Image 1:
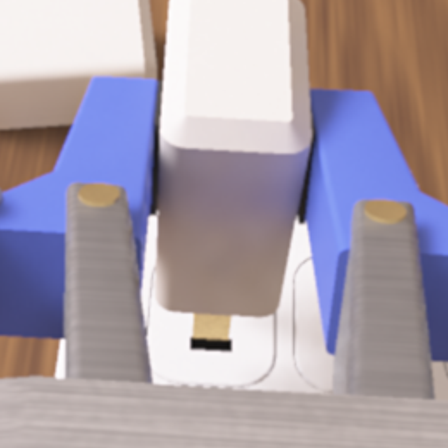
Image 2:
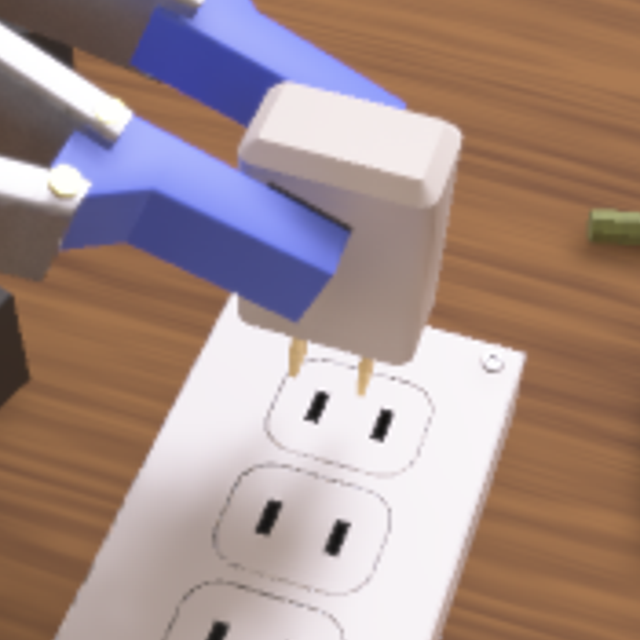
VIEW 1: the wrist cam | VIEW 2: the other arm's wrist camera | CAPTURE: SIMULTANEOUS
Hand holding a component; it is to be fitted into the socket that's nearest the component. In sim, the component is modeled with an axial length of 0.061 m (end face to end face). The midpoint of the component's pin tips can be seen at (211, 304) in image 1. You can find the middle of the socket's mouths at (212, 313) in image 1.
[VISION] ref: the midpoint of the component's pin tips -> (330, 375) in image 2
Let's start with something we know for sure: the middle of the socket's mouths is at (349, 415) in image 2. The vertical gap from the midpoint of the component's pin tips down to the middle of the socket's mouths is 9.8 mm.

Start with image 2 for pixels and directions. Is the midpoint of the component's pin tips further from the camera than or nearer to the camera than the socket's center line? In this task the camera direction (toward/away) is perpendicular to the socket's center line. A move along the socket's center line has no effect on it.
further

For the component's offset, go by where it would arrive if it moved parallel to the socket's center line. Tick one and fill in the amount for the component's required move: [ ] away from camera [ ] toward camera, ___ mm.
Toward camera, 1.4 mm

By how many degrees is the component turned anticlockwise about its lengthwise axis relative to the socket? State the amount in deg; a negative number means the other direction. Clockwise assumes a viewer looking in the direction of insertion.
1

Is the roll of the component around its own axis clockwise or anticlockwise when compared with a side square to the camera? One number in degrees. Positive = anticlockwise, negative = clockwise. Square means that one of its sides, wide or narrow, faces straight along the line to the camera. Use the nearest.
-14

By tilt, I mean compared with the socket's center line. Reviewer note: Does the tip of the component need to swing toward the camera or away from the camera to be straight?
The tip needs to swing 2° toward the camera.

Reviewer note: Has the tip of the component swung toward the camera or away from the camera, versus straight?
The tip has swung 2° away from the camera.

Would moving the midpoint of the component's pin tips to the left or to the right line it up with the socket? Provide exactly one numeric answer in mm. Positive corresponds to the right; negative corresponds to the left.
3.8

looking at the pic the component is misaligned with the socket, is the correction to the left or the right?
to the right

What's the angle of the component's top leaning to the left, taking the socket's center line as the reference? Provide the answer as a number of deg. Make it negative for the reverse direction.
-1

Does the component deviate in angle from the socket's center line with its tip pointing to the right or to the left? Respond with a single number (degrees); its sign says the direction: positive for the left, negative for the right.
1
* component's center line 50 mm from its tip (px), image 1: (232, 105)
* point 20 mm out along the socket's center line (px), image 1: (215, 251)
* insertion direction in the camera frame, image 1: [0.00, 0.66, 0.75]
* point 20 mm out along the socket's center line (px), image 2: (354, 345)
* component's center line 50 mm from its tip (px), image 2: (348, 179)
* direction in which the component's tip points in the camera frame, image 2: [-0.04, 0.55, 0.83]
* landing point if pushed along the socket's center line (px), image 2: (329, 408)
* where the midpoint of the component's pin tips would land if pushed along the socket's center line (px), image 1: (209, 333)

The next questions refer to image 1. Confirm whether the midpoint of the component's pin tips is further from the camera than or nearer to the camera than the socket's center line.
nearer

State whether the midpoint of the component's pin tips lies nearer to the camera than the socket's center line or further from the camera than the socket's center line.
nearer
